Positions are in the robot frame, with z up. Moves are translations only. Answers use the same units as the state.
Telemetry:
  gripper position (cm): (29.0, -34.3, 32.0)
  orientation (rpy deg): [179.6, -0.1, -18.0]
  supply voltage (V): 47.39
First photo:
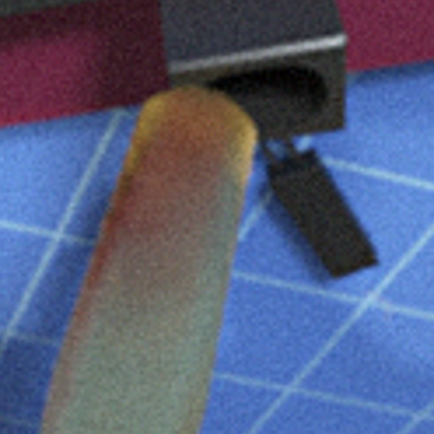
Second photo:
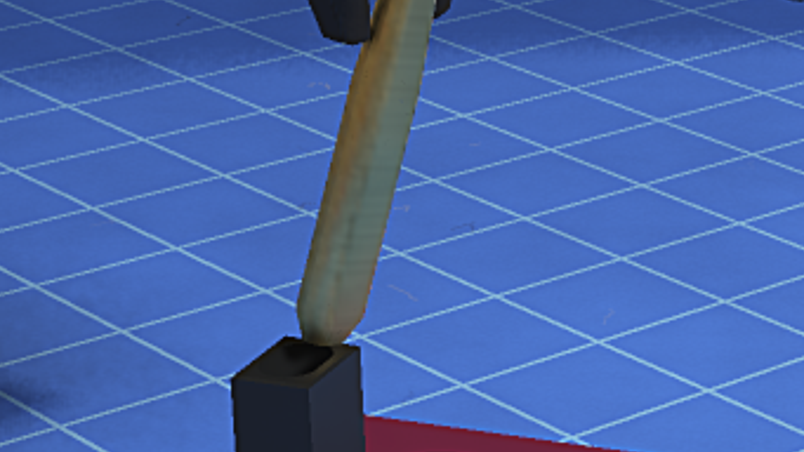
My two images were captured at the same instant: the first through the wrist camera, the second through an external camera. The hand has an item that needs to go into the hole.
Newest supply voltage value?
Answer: 47.39 V

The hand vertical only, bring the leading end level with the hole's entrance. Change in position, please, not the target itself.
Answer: (0.0, 0.0, -0.1)

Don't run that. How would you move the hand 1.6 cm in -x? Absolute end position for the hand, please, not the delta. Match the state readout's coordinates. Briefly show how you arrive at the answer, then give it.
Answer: Now at (29.0, -34.3, 32.0)
Move by (-1.6, 0.0, 0.0)
x: 29.0 - 1.6 = 27.4
y: -34.3 + 0.0 = -34.3
z: 32.0 + 0.0 = 32.0
Answer: (27.4, -34.3, 32.0)
